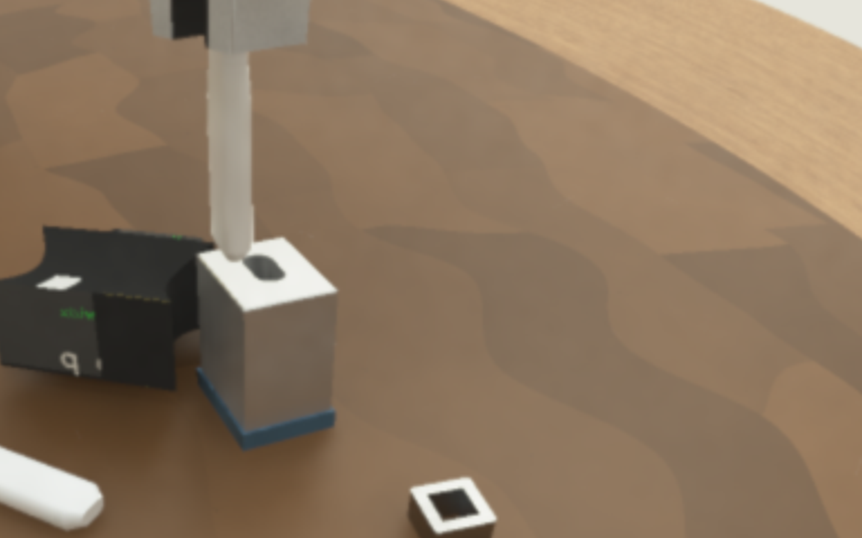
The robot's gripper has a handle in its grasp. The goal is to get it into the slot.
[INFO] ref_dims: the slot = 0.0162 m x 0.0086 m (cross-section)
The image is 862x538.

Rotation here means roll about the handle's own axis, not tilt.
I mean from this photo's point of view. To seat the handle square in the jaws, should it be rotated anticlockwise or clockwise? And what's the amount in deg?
18 degrees anticlockwise
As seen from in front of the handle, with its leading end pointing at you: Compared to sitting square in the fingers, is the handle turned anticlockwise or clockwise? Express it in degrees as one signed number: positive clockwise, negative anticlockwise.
-18
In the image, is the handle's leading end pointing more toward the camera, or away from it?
away
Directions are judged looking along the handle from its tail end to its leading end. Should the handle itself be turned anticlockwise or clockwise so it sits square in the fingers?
anticlockwise
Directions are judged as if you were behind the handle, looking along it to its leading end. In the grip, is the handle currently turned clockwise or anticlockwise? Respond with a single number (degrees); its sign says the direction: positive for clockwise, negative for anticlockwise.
18
